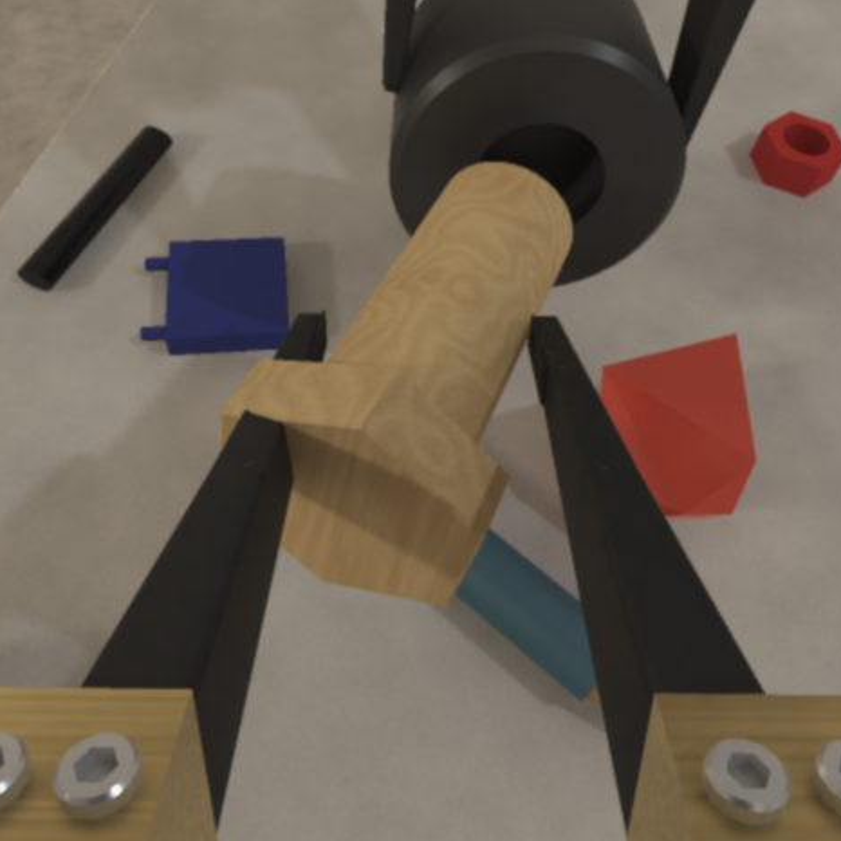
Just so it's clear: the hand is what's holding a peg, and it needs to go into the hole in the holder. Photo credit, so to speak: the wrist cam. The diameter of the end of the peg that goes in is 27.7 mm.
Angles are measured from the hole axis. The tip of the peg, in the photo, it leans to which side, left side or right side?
right
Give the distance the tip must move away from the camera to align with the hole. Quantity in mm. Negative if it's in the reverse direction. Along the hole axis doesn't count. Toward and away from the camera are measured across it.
1.9
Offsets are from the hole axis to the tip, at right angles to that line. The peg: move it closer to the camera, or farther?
Farther
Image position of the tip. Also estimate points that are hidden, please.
[508, 217]
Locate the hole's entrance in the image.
[539, 181]
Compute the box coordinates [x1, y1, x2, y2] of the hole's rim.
[474, 123, 605, 234]
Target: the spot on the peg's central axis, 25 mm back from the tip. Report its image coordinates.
[465, 293]
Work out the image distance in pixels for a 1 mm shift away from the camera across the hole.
3.9
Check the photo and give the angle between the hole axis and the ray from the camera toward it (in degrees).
34
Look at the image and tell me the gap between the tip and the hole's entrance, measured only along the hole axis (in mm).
13.7
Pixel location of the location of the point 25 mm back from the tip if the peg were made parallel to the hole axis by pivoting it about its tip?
[515, 299]
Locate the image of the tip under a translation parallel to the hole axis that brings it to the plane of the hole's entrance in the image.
[504, 179]
